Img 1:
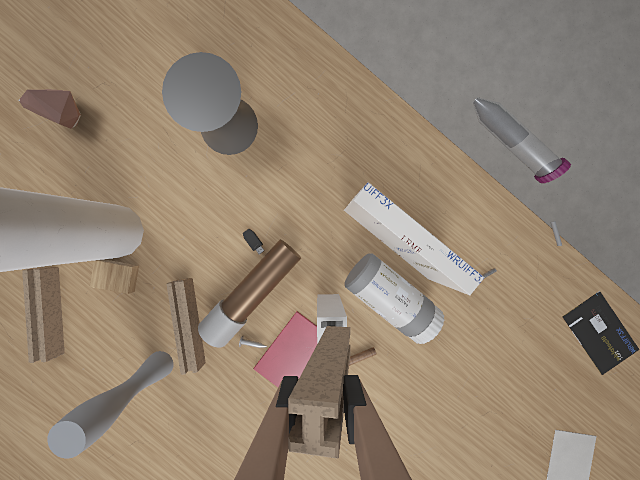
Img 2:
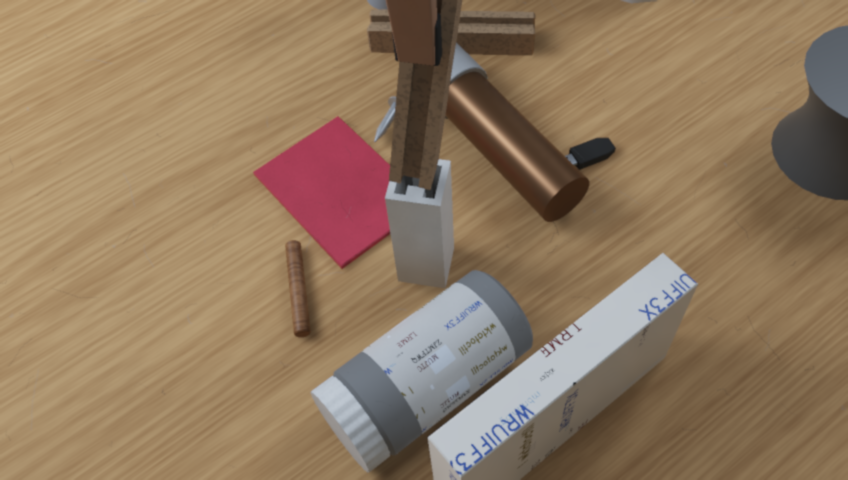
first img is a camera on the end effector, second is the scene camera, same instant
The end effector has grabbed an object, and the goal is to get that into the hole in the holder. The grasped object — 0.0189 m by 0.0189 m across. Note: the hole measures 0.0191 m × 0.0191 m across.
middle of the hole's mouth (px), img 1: (332, 332)
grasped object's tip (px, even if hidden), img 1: (338, 338)
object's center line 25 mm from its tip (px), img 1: (335, 349)
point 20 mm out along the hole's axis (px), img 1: (333, 342)
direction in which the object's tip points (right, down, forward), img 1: [0.17, 0.09, 0.98]
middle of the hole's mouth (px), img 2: (418, 179)
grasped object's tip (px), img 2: (413, 172)
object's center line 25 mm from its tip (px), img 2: (418, 131)
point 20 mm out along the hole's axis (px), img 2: (415, 152)
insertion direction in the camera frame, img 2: [0.05, 0.53, 0.84]
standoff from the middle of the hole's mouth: 11.2 mm
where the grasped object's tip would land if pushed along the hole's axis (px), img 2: (415, 187)
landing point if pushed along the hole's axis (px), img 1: (337, 332)
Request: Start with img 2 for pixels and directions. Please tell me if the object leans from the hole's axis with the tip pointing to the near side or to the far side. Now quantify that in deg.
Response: 8.0° to the near side
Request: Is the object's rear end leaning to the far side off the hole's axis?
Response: yes
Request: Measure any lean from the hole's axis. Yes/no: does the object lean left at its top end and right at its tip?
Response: no
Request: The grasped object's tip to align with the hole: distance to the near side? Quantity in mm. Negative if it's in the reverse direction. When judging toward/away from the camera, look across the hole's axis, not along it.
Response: -4.3
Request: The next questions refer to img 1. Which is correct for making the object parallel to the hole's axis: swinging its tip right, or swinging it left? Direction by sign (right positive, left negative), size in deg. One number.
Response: -9.0
